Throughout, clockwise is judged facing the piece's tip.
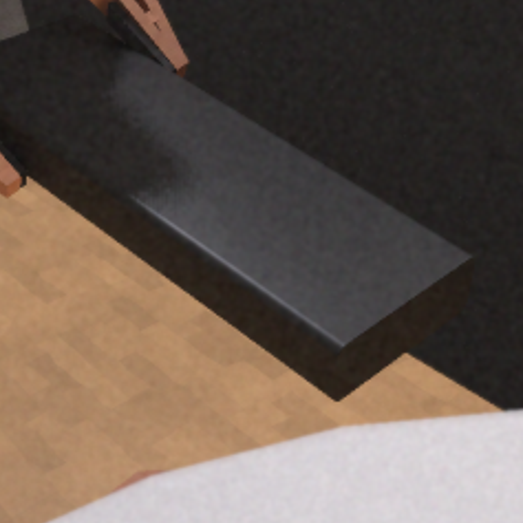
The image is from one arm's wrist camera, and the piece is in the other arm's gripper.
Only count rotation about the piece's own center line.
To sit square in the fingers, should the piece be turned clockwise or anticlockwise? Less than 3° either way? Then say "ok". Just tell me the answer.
Anticlockwise
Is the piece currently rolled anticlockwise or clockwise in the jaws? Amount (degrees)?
12.3° clockwise
